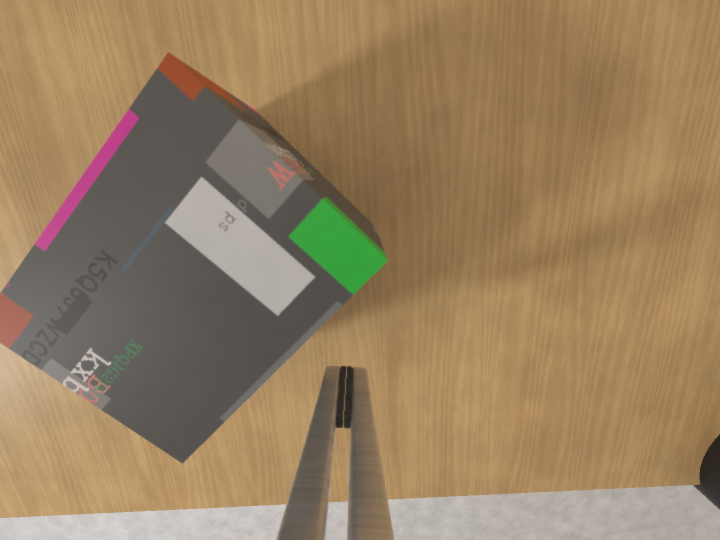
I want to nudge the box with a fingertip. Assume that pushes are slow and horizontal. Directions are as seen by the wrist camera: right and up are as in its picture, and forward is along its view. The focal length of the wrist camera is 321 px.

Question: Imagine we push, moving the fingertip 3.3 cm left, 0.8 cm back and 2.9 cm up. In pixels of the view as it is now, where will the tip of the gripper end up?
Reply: [262, 304]

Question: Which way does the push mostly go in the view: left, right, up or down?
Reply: left

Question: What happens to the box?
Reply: It slides along with almost no turn.

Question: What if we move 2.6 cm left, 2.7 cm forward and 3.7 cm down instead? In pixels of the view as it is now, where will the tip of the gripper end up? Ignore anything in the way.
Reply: [297, 426]

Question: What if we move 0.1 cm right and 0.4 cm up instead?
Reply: [347, 360]

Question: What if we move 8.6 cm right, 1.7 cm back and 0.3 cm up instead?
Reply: [573, 375]

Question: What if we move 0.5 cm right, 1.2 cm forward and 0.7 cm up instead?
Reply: [358, 348]

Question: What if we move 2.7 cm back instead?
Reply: [342, 396]

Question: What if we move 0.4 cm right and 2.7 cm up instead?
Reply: [355, 307]

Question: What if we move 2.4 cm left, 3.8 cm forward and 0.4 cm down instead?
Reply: [306, 356]

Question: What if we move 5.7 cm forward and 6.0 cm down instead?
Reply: [350, 440]
